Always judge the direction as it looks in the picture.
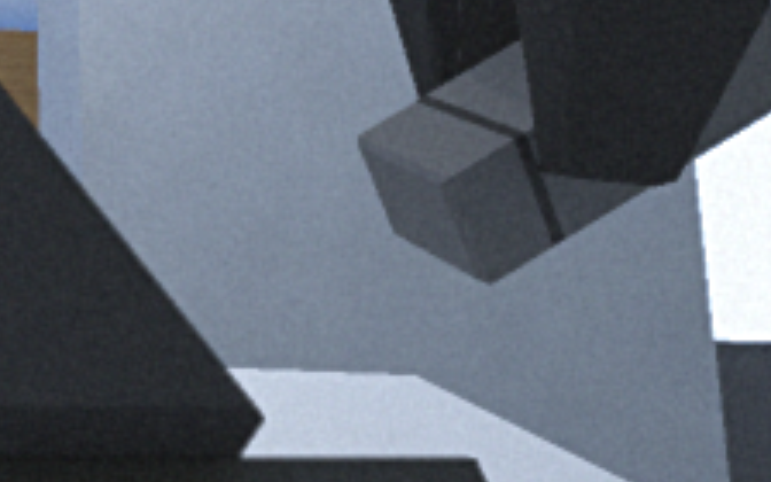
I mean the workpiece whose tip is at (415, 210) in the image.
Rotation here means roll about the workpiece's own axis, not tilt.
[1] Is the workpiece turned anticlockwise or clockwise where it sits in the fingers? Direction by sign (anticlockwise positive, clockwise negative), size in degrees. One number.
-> -17

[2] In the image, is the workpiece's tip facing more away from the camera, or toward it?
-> Toward
